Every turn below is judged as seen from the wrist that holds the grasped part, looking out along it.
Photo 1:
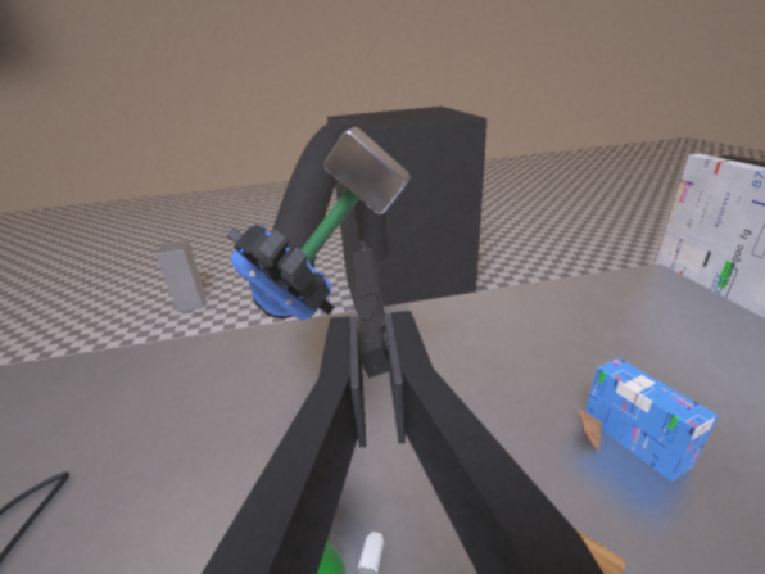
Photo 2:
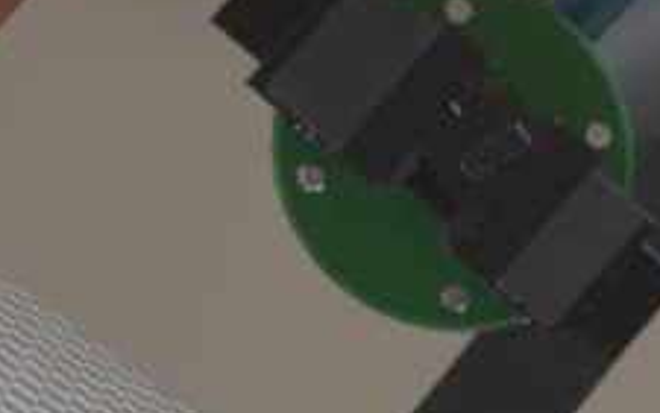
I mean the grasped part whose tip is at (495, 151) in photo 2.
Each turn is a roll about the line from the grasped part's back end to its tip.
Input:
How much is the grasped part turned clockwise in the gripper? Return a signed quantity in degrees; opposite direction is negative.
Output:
-16
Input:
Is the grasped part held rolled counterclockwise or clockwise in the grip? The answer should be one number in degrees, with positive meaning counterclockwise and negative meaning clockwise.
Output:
+16
